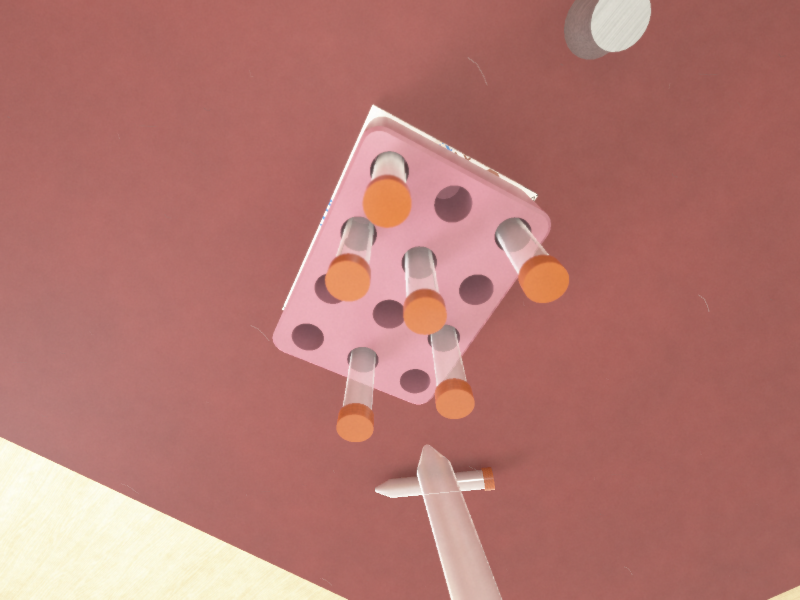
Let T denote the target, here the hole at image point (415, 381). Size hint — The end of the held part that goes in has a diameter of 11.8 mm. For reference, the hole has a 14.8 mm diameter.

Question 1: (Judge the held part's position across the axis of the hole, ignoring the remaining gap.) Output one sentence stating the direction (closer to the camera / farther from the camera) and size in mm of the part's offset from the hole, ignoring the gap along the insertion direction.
The part is 14.4 mm closer to the camera.
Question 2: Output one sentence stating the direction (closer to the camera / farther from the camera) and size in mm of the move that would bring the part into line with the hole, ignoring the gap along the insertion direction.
Move it 14.4 mm farther from the camera.
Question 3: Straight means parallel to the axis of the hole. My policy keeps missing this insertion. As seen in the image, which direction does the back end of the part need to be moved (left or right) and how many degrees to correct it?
Left, 10 degrees
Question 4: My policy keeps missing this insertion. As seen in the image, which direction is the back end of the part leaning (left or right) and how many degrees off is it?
Right, 10 degrees
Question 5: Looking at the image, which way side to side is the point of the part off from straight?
Left
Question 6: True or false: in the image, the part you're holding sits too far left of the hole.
False
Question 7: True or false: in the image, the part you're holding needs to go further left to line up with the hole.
True
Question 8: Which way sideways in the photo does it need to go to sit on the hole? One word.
left
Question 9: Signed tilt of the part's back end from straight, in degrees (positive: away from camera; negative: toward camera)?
-5°
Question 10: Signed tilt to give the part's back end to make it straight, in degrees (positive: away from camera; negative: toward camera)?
+5°
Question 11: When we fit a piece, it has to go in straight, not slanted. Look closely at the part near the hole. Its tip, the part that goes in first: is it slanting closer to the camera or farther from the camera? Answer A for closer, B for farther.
B
